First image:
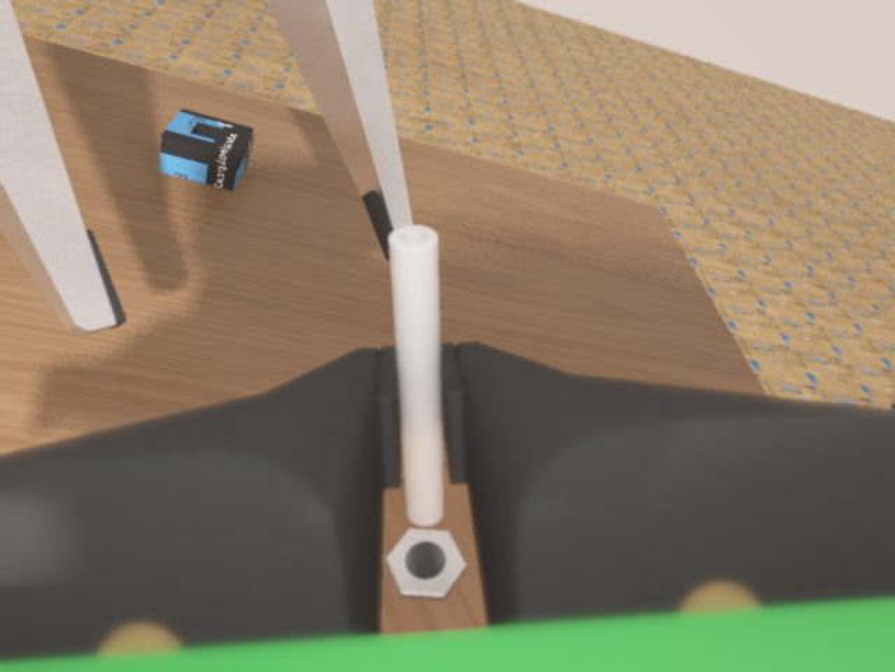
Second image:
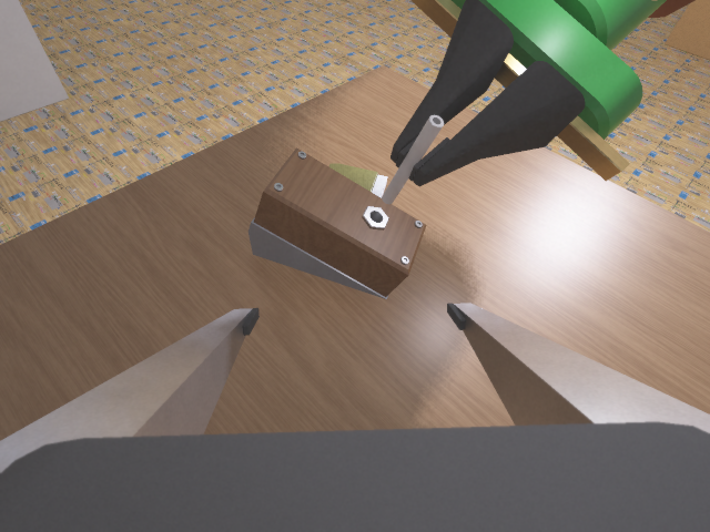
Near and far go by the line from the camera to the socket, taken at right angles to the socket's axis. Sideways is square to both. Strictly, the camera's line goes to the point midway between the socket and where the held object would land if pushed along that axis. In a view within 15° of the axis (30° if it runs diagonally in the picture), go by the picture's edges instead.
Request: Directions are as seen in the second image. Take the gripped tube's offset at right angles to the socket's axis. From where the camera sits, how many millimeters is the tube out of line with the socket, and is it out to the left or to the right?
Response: 0.7 mm, to the left

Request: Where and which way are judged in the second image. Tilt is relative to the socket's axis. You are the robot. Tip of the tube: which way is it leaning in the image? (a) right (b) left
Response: a

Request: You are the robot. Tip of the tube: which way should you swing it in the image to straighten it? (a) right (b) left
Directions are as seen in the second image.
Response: b

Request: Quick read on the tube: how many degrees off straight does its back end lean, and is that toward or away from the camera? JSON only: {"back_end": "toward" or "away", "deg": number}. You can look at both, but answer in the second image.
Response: {"back_end": "toward", "deg": 7}

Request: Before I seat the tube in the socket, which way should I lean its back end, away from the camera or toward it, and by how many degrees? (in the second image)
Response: Away from the camera, by 7 degrees.

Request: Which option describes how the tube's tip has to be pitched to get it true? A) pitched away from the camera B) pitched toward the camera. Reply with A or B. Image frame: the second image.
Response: B

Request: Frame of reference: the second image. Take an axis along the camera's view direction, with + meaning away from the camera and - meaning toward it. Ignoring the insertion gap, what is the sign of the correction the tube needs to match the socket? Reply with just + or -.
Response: +
